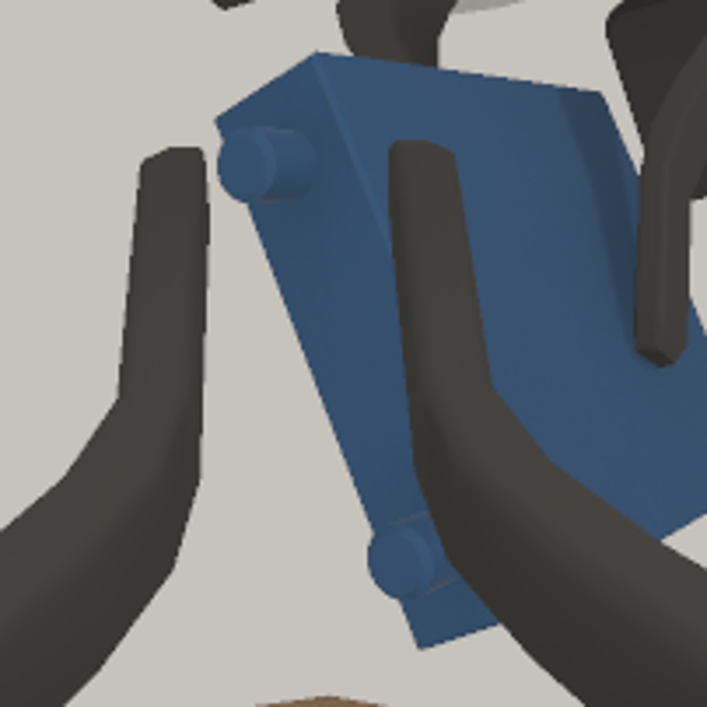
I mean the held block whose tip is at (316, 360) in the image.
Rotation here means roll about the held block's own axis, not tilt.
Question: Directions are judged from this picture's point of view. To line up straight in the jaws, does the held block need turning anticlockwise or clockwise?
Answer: clockwise
